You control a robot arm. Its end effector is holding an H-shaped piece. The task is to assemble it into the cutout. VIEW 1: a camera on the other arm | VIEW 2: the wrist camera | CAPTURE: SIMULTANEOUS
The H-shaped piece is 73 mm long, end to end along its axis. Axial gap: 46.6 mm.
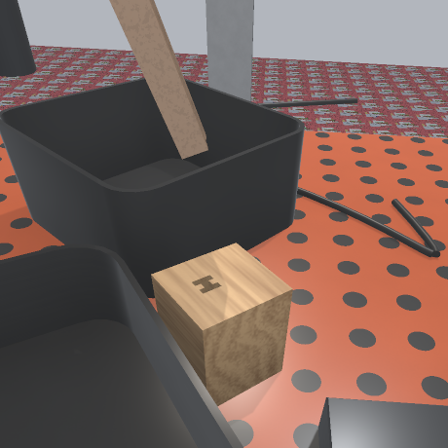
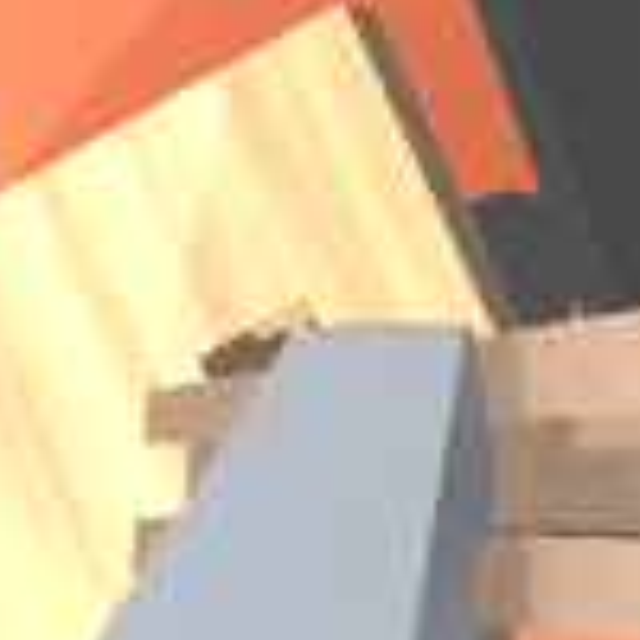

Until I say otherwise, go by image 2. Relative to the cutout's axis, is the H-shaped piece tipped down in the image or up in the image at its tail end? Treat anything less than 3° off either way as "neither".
Up

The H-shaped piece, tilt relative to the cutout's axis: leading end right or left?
Left

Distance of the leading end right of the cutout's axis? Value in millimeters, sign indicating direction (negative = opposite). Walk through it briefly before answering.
Leading end at [219, 477], cutout at [277, 383]
Gap along the axis ≈ 46.6 mm
Pushed straight in, it lands at [301, 347]
Its miss has a component of 21.8 px right
Scale that way ≈ 15.93 px/mm
Offset = 21.8 / 15.93 = 1.4 mm
Answer: 1.4

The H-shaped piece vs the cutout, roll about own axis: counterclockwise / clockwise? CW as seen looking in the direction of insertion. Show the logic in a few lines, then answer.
Across its leading end, its midline runs from [211, 570] to [226, 388]
Matched to the cutout, that would run from [252, 556] to [186, 400]
So it's rolled about 29° clockwise
Answer: Clockwise

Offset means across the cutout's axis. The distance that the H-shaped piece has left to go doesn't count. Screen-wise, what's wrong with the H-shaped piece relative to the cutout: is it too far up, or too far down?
It's too far up on the screen.
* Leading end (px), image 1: [194, 146]
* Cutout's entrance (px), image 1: [206, 284]
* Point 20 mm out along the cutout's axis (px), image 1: [203, 232]
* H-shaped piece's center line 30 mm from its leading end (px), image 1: [138, 13]
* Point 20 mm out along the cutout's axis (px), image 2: [245, 434]
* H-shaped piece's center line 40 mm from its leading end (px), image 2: [518, 472]
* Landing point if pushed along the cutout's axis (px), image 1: [202, 288]
